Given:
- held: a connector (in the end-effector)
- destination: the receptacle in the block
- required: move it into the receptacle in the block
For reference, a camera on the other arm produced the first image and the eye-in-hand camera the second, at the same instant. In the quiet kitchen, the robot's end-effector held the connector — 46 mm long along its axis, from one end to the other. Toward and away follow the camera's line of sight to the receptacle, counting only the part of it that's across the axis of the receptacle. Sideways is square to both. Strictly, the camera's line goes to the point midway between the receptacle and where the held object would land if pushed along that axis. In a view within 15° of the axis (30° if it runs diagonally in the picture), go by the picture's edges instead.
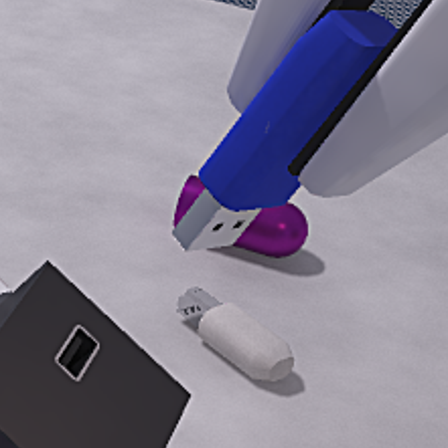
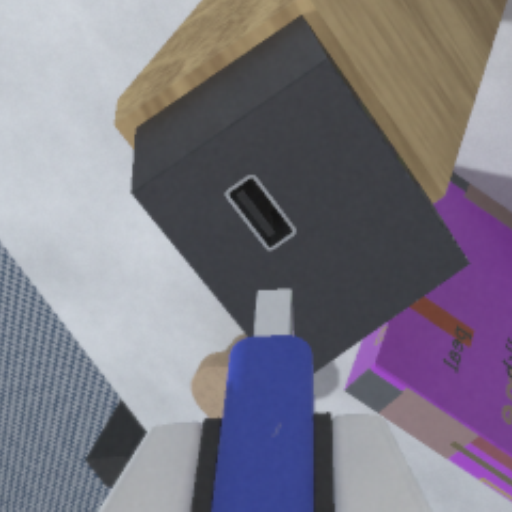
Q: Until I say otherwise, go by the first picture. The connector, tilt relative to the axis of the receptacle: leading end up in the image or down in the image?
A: Down
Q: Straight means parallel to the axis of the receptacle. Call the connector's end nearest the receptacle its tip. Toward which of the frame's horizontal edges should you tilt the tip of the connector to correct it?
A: Toward the top edge
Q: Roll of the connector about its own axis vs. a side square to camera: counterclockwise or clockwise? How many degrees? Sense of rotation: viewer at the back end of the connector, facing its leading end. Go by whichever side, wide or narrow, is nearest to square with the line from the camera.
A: Clockwise, 27 degrees
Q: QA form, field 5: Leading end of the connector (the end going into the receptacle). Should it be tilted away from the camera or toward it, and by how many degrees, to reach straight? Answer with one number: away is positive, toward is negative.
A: -2°
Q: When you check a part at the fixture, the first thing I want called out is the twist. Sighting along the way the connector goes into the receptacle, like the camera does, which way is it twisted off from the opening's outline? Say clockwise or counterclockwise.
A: clockwise
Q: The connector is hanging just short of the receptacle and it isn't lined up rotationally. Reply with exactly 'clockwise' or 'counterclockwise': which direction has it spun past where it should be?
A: clockwise
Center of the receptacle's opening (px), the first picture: (77, 352)
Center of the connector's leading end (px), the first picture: (201, 239)
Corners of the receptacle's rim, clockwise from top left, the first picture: (79, 326), (97, 344), (76, 379), (56, 360)
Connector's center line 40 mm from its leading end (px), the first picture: (345, 58)
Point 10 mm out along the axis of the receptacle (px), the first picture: (112, 323)
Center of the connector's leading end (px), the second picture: (276, 327)
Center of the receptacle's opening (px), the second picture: (261, 212)
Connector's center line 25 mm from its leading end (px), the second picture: (268, 479)
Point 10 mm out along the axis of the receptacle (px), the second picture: (267, 240)
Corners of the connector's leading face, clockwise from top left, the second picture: (256, 289), (292, 287), (295, 365), (261, 366)
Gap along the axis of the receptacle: 34 mm
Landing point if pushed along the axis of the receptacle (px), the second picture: (252, 213)
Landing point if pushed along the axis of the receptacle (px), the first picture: (74, 346)
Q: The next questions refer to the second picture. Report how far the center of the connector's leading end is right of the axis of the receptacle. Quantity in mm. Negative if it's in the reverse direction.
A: -1
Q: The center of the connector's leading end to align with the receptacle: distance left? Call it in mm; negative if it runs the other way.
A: -1
